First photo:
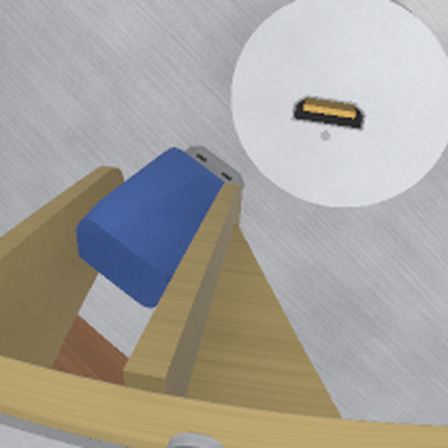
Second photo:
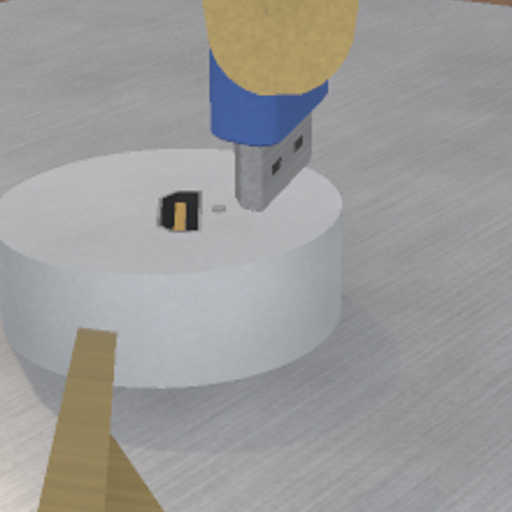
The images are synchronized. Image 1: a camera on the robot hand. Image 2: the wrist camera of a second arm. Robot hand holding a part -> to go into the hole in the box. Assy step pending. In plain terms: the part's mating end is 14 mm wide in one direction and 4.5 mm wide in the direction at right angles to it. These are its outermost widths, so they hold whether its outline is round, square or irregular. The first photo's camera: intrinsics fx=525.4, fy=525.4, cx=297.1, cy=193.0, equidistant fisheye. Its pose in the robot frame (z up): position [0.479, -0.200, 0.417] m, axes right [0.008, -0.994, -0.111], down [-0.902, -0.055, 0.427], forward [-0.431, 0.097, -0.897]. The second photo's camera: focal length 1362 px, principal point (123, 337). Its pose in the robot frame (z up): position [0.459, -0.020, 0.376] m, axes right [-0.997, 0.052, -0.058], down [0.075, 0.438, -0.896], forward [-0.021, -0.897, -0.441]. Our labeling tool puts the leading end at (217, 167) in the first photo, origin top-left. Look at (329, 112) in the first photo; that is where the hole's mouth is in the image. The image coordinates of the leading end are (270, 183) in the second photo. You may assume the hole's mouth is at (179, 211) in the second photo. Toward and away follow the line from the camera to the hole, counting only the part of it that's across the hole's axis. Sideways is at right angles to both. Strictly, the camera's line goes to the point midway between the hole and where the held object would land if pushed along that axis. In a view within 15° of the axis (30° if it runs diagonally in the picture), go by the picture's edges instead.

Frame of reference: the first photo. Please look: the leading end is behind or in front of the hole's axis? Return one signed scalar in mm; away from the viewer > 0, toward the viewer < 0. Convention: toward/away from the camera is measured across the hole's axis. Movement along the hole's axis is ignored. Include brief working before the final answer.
The first photo: leading end at (217, 167), hole at (329, 112)
The second photo: leading end at (270, 183), hole at (179, 211)
Let g be the gap along the axis, d the offset away from the first photo's camera, and s the offset to the right in the first photo
s ≈ -16.6 mm
In the first photo it looks 15.3 mm out along the axis: 0.29 g + 0.93 d + 0.24 s = 15.3
In the second photo it looks 2.8 mm out along the axis: 0.93 g - 0.12 d + 0.34 s = 2.8
Solving: g = 11.3 mm, d = 17.2 mm
Answer: 17.2
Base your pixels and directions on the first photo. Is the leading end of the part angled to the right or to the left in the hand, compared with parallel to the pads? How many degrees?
right, 12°
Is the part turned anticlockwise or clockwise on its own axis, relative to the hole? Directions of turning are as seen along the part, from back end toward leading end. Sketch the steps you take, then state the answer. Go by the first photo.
Across its leading end, its midline runs from (190, 147) to (244, 187)
Matched to the hole, that would run from (186, 160) to (248, 174)
So it's rolled about 27° clockwise
Answer: clockwise
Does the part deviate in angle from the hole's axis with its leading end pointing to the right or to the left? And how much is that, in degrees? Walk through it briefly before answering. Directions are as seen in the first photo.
Leading end at (217, 167)
30 mm back along its center line: (145, 237)
If it were straight, that would be at (170, 240)
The difference has a component of 25.3 px to the left
At about 6.23 px/mm, that's 25.3 / 6.23 = 4.1 mm
Its back end leans asin(4.1 / 30) = 8° that way, so its leading end points to the right
Answer: right, 8°
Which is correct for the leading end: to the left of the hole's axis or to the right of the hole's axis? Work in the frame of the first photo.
left
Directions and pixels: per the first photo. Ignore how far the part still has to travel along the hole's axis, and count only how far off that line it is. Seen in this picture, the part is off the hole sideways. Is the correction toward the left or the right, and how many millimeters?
Toward the right, 16.6 mm
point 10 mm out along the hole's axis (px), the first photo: (326, 126)
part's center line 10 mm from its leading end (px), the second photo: (270, 106)
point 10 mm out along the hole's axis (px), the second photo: (176, 141)
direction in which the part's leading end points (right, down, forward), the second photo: [0.05, 0.82, 0.57]
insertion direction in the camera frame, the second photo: [0.06, 0.90, 0.44]
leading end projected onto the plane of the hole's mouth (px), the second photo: (271, 269)
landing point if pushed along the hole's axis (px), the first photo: (229, 148)
